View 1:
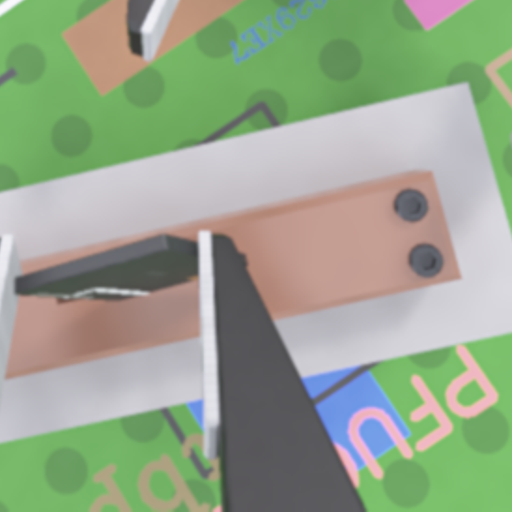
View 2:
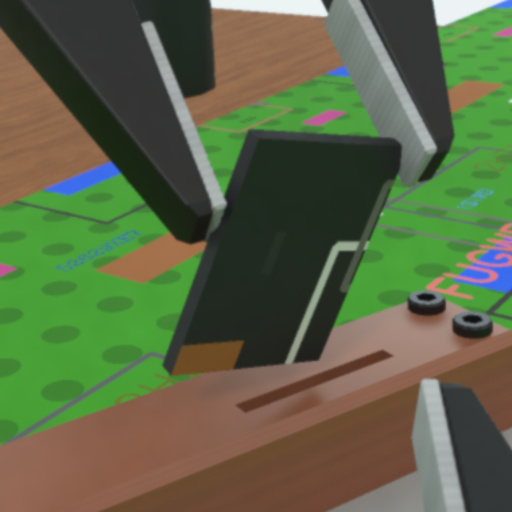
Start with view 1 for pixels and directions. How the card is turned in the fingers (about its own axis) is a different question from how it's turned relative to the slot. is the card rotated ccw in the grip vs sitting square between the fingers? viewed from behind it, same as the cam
yes
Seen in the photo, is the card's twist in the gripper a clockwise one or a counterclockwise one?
It's a counterclockwise twist.
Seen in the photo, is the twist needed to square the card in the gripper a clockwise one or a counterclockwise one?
It's a clockwise twist.
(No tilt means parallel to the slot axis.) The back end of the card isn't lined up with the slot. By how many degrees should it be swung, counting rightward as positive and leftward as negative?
+19°
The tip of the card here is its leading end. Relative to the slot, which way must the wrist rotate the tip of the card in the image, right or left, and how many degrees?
Left, 19 degrees
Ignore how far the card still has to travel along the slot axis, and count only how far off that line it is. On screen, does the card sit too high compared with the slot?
Yes
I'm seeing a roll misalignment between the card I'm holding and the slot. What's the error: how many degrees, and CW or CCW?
2° CCW
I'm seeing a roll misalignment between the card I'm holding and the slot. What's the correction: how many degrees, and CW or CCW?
2° CW
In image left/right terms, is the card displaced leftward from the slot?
No
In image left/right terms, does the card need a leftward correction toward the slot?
Yes
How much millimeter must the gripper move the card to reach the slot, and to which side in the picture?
11 mm to the left
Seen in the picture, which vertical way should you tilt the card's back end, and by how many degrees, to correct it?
Down, 11°
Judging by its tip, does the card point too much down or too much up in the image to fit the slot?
down
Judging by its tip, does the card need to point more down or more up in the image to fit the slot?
up
